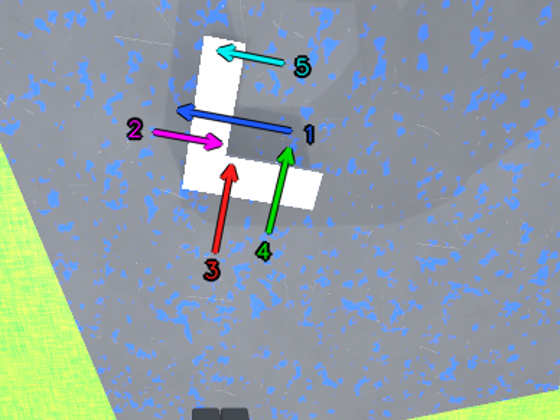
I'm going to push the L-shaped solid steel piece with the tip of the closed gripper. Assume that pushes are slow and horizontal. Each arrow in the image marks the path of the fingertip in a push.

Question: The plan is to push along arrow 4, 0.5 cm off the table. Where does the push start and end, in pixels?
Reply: From [268, 231] to [288, 150]

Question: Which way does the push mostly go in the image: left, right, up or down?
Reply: up

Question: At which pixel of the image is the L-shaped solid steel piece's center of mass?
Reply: [235, 147]

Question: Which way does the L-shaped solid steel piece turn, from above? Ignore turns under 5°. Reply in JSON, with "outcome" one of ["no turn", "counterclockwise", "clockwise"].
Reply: {"outcome": "counterclockwise"}
